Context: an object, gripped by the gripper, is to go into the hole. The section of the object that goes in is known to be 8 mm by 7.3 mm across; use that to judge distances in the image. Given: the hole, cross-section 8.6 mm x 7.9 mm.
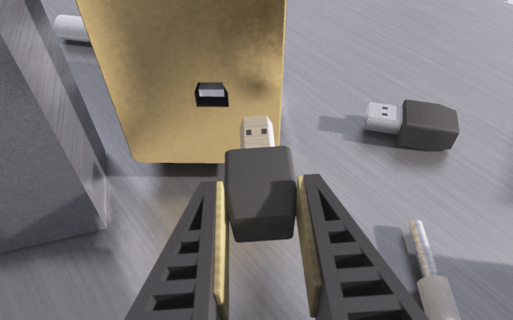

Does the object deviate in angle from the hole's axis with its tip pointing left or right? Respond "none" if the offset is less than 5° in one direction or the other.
none
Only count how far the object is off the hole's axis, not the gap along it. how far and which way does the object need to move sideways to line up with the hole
11.9 mm left
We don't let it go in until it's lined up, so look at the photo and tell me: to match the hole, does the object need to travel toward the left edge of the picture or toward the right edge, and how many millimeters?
Toward the left edge, 11.9 mm
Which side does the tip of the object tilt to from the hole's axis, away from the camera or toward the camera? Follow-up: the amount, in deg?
1° away
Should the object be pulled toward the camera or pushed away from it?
pulled
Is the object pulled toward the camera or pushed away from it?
pushed
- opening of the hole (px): [211, 94]
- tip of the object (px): [256, 126]
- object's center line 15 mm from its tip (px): [259, 172]
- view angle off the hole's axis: 39°
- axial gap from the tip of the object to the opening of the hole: 8.4 mm
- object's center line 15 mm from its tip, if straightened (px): [254, 172]
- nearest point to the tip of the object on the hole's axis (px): [207, 116]
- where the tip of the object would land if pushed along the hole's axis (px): [256, 105]
